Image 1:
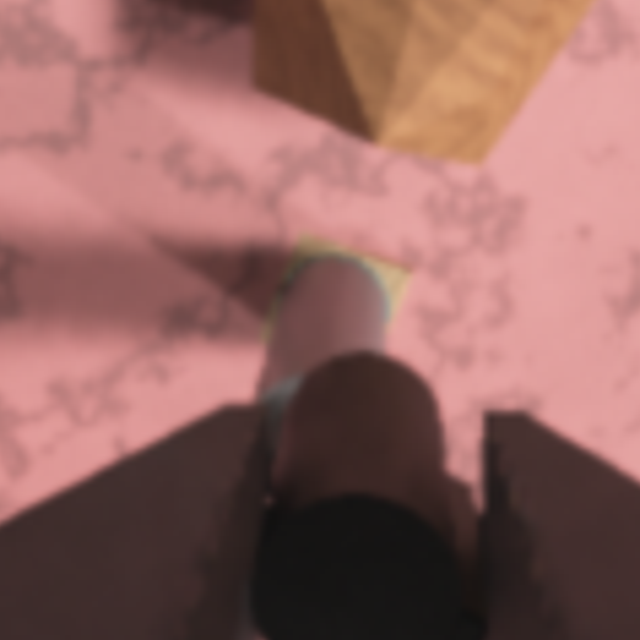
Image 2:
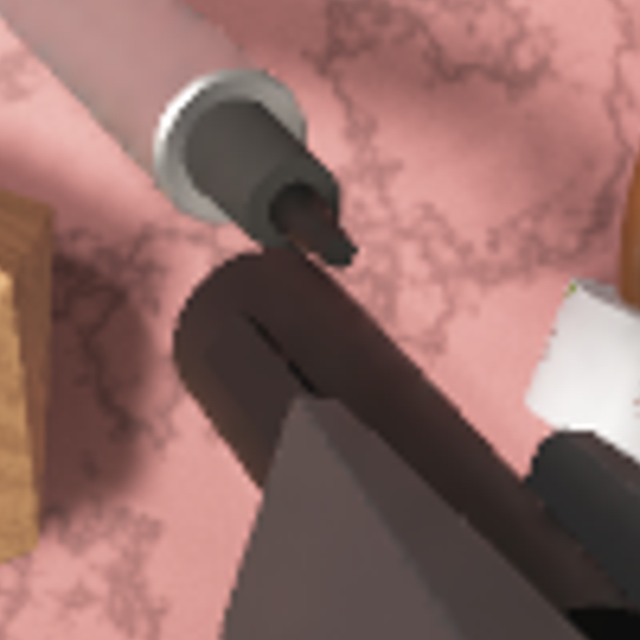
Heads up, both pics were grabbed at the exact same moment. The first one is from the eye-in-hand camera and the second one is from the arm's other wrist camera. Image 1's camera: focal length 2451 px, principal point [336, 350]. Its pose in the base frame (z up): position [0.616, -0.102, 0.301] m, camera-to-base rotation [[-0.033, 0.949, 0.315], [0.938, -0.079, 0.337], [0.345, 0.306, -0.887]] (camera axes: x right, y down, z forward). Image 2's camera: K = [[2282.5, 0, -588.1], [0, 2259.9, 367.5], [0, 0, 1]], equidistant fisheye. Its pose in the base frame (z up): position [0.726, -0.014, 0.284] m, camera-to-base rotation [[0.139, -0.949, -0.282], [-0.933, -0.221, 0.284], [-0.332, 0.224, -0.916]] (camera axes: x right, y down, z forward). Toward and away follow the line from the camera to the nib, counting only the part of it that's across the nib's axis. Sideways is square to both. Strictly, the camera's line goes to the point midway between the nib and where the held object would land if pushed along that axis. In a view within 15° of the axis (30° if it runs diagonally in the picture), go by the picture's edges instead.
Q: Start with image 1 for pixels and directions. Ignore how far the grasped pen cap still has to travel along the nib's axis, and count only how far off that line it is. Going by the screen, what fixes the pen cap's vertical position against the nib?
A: Bring it lower
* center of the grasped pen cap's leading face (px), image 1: [363, 429]
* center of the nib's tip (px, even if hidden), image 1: [303, 505]
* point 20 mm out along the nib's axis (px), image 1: [294, 565]
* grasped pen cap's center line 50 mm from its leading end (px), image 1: [356, 583]
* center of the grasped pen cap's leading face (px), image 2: [258, 333]
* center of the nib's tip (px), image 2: [340, 253]
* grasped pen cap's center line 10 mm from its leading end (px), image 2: [305, 389]
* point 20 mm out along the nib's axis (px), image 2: [448, 362]
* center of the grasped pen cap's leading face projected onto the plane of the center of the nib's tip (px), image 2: [256, 330]
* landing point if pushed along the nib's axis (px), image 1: [363, 428]
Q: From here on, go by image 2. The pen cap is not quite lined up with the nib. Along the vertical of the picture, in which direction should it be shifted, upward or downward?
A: Upward
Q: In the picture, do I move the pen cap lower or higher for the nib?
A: Move it higher in the picture.
